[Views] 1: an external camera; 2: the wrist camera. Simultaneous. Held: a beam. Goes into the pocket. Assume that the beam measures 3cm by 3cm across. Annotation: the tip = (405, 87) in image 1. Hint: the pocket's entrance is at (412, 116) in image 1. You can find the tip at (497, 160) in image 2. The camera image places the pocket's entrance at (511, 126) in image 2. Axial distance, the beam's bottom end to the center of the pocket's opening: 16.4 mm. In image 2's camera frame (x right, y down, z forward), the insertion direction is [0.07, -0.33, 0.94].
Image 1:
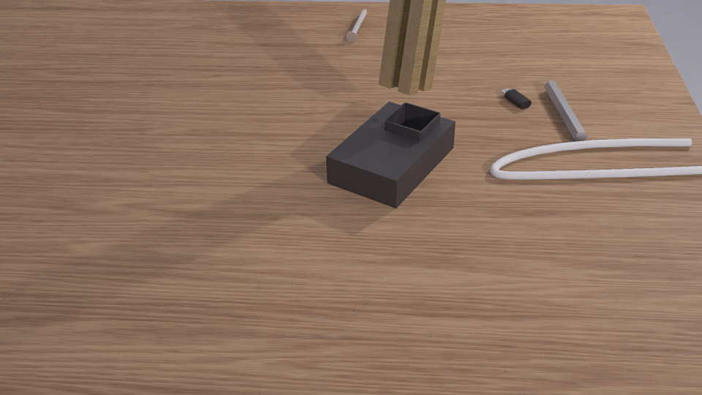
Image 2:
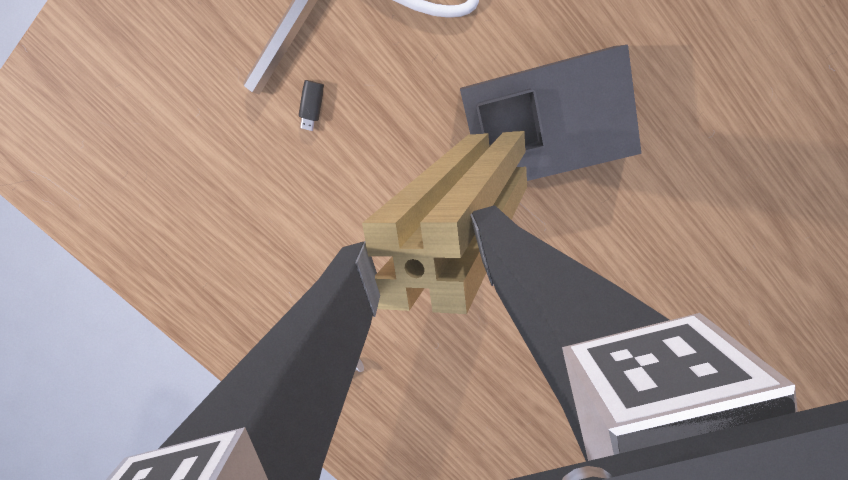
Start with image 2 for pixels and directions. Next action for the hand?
Swing the beam's back end 15 deg right and 4 deg toward the top of the picture, pivoting on its tip. Turn it 8 deg counterclockwise, as seen from its back end. Move the beam 7.8 mm right and 16.4 mm toward the top of the picture. Then slide it straight in.

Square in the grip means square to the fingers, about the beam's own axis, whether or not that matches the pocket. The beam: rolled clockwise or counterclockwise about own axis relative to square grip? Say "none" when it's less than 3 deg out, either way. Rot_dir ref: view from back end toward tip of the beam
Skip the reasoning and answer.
Clockwise

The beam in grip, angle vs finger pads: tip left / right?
Right
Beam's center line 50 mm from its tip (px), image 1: (414, 23)
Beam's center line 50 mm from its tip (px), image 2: (476, 188)
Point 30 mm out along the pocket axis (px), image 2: (517, 133)
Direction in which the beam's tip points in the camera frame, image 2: [0.32, -0.38, 0.87]
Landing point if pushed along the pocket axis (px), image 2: (495, 155)
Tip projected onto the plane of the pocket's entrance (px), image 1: (404, 105)

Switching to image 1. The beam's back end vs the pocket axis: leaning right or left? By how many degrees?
Right, 7 deg

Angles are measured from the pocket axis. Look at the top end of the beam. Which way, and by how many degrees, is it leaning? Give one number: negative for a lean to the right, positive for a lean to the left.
-7°
